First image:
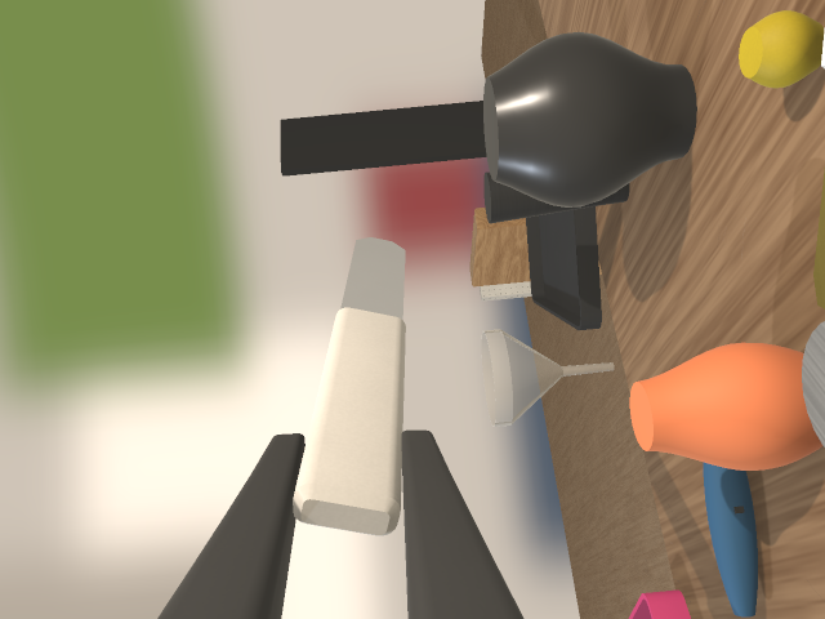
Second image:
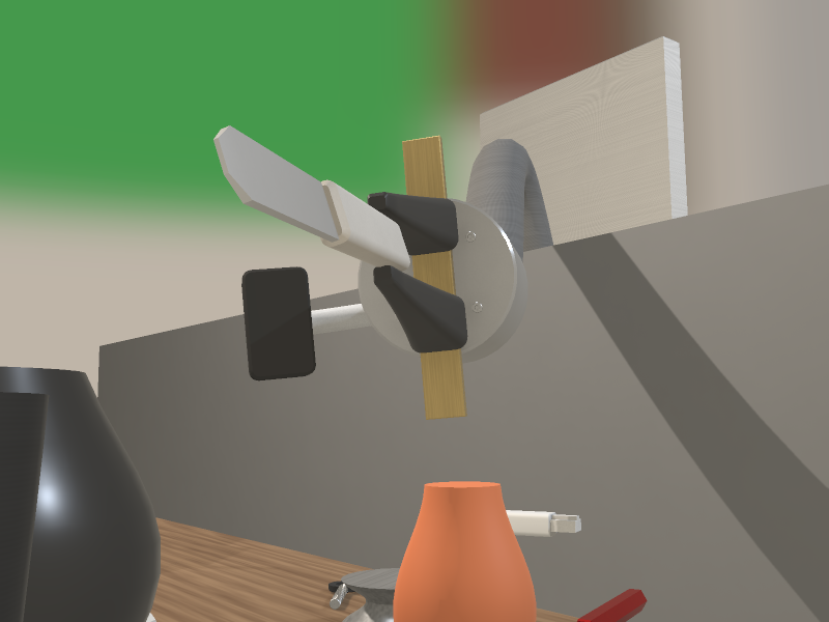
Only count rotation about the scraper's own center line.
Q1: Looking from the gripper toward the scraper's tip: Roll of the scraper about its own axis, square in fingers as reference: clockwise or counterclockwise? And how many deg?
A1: Clockwise, 13°
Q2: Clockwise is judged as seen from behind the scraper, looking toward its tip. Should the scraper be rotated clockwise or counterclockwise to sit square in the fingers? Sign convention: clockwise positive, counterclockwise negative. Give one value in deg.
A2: -13
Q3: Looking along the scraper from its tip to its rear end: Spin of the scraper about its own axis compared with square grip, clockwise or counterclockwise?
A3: Counterclockwise
